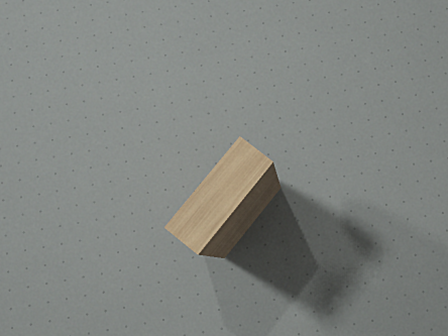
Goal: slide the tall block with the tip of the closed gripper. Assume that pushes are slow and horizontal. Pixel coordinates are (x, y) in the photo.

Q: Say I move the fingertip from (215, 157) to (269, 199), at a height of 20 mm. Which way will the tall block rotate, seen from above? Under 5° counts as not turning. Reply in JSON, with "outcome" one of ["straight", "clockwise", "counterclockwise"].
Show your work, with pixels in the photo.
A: In the photo, it goes mostly right.
The center of mass is at (231, 204). Projected to the push's height, it's at (235, 208).
The push's line passes above the center of mass.
Pushing right, above the center of mass, turns it clockwise.
Answer: {"outcome": "clockwise"}
